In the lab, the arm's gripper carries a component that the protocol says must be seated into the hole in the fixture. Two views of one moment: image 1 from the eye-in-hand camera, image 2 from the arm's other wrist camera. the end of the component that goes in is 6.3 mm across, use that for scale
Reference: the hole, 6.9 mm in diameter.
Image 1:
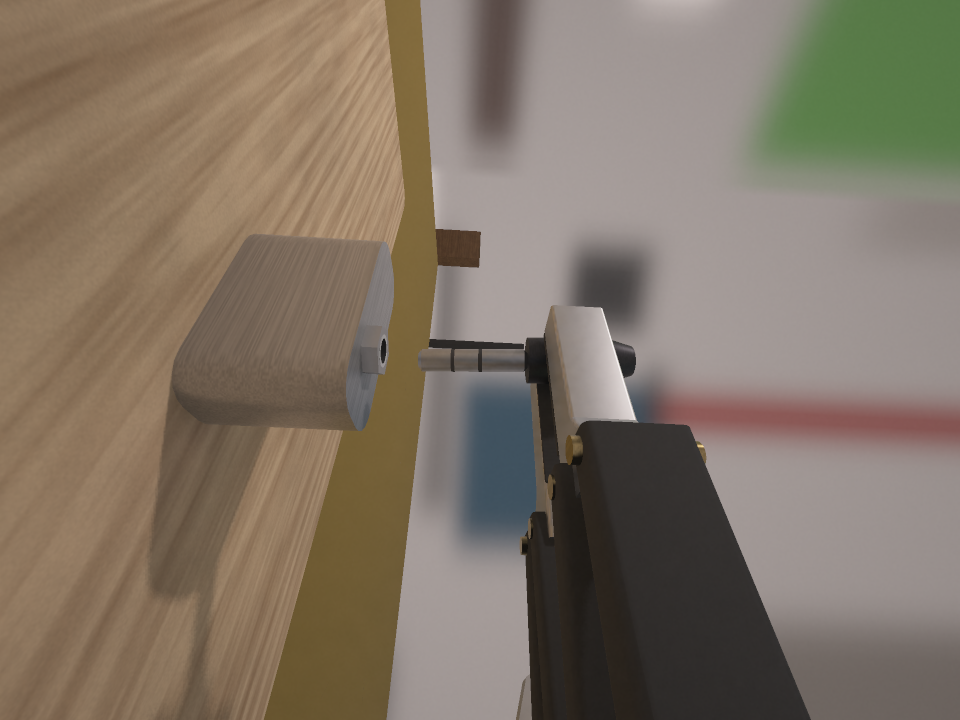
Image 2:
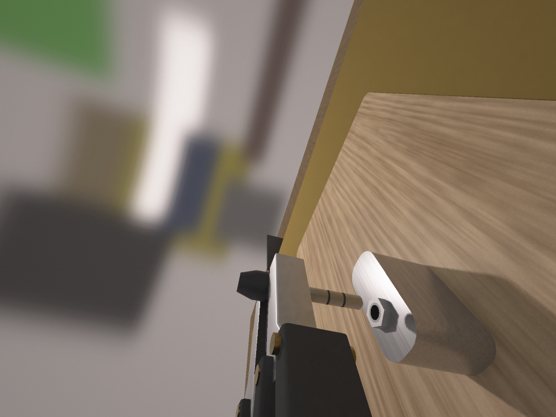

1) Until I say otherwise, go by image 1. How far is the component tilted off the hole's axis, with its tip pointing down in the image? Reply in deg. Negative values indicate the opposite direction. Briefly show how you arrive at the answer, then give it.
Tip at (419, 360)
50 mm back along its center line: (599, 360)
If it were straight, that would be at (596, 369)
The difference has a component of 8.4 px up in the image
At about 3.57 px/mm, that's 8.4 / 3.57 = 2.4 mm
Its back end leans asin(2.4 / 50) = 3° that way, so its tip points down in the image
Answer: 3
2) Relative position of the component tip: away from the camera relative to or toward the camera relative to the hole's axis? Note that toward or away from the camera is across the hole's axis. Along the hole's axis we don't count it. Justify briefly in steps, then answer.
Image 1: tip at (419, 360), hole at (383, 351)
Image 2: tip at (360, 303), hole at (374, 312)
Let g be the gap along the axis, d the offset away from image 1's camera, and s the offset downward in image 1
s ≈ 2.0 mm
In image 1 it looks 9.8 mm out along the axis: 0.98 g + 0.22 d = 9.8
In image 2 it looks -2.8 mm across the axis (down is positive): -0.99 d + 0.15 s = -2.8
Solving: g = 9.3 mm, d = 3.1 mm
Answer: away
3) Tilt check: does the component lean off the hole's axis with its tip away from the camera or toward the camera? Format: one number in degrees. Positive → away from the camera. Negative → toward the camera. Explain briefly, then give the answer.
Tip at (419, 360)
50 mm back along its center line: (599, 360)
If it were straight, that would be at (596, 369)
The difference has a component of 2.5 px toward the camera
At about 1.19 px/mm, that's 2.5 / 1.19 = 2.1 mm
Its back end leans asin(2.1 / 50) = 2° that way, so its tip points away from the camera
Answer: 2
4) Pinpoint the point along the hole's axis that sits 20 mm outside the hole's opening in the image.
(457, 354)
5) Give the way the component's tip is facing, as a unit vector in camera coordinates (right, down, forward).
[-1.00, 0.00, 0.02]
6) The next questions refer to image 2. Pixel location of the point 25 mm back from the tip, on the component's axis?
(310, 294)
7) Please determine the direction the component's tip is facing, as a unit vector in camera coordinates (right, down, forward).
[0.97, 0.21, 0.10]
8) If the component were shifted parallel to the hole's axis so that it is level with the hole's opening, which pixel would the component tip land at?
(378, 306)
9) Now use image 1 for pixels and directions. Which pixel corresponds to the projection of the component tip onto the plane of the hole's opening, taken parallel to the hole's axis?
(385, 358)
